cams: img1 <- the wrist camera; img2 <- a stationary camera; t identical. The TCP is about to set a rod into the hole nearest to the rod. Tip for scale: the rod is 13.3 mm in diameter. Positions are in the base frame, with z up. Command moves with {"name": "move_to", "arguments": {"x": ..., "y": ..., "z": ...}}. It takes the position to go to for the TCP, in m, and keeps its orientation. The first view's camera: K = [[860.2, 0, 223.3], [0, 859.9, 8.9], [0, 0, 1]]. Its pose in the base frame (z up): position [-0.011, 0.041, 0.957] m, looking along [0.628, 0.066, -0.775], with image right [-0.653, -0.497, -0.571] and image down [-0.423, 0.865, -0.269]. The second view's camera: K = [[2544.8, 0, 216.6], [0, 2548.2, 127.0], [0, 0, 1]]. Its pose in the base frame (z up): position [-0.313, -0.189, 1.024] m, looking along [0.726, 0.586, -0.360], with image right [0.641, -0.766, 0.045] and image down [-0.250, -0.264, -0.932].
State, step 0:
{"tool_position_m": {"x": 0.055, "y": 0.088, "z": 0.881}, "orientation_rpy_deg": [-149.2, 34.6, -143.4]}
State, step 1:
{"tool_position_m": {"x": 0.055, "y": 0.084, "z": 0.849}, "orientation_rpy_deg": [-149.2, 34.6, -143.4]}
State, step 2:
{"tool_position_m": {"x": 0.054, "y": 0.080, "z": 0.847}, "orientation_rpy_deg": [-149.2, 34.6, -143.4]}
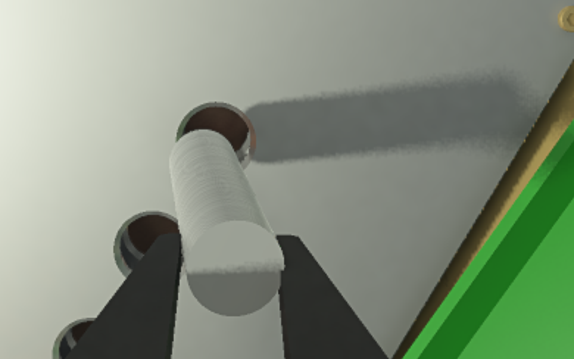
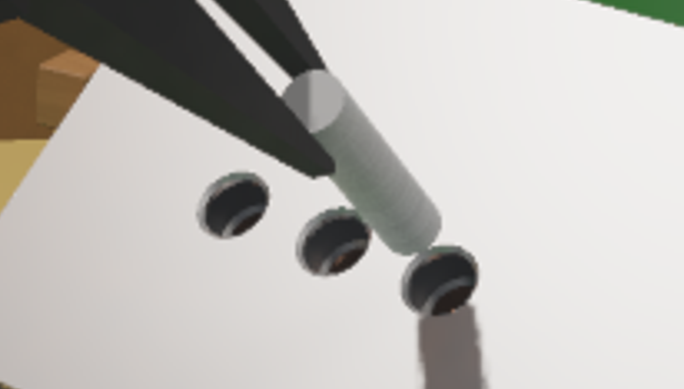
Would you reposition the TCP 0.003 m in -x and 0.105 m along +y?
{"name": "move_to", "arguments": {"x": 0.051, "y": 0.185, "z": 0.847}}
